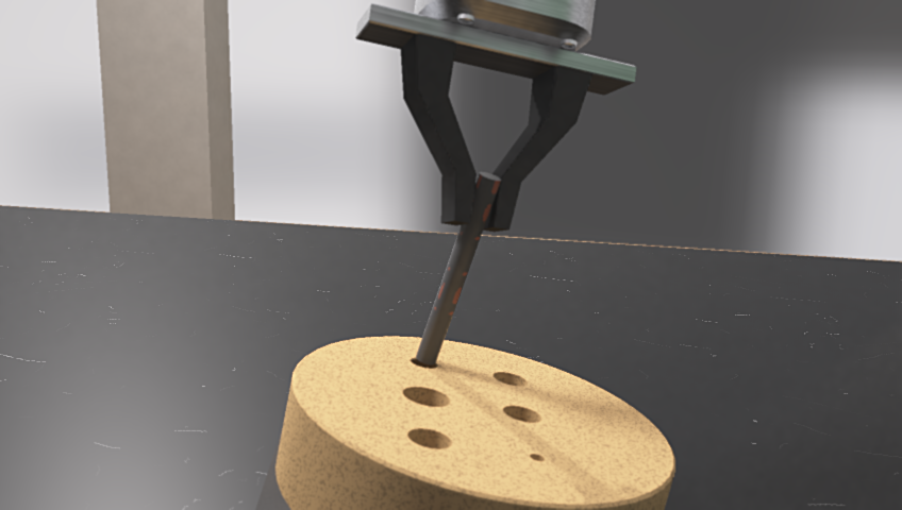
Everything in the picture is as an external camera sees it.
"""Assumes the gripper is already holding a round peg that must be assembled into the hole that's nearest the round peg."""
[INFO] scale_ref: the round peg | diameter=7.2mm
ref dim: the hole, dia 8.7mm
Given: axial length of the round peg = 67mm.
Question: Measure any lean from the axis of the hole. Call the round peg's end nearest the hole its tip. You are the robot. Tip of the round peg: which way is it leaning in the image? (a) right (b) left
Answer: b
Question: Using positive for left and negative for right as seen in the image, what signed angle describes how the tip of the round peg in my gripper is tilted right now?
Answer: 6°
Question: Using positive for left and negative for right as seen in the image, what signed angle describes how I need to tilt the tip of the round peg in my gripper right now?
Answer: -6°
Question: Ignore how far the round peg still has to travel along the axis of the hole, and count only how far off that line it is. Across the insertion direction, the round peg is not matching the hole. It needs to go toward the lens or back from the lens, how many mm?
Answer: Toward the lens, 2.1 mm.
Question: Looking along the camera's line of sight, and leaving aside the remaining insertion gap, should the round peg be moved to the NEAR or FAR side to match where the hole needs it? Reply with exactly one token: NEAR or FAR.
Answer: NEAR
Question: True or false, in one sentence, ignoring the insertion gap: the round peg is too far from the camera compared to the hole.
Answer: True, it is too far from the camera.
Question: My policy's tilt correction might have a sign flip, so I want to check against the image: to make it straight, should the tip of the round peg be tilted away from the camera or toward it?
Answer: The tip should be tilted toward the camera.
